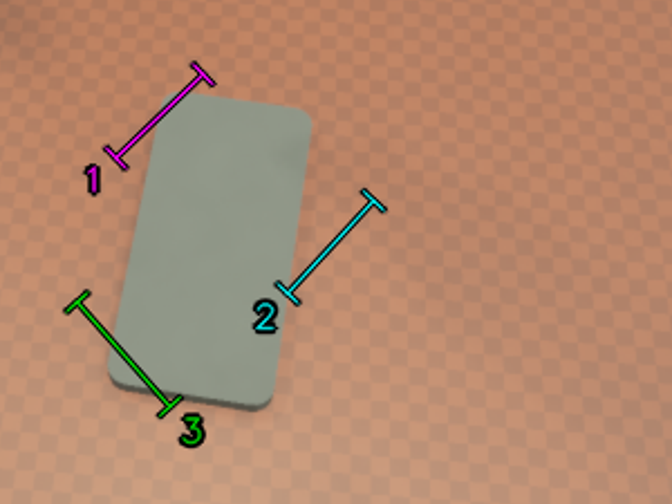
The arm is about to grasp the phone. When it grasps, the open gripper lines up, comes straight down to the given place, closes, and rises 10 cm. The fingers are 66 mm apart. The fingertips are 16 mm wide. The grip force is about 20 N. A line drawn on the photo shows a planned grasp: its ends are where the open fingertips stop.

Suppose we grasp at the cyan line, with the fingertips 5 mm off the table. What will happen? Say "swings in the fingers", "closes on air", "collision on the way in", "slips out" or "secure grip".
collision on the way in
